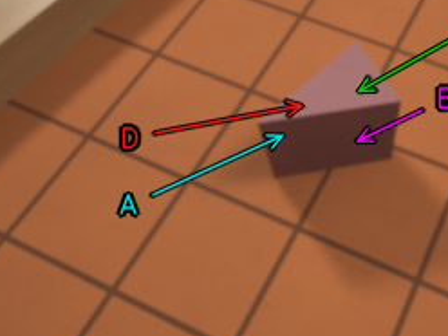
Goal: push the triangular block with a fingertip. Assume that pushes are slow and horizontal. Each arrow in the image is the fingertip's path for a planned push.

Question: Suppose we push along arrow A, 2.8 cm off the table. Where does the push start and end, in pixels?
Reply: From (152, 195) to (282, 135)

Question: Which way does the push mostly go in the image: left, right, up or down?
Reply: right

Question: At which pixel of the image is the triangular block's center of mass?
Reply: (340, 119)

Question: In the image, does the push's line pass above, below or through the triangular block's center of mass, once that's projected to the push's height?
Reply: Through it

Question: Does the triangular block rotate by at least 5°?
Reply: No
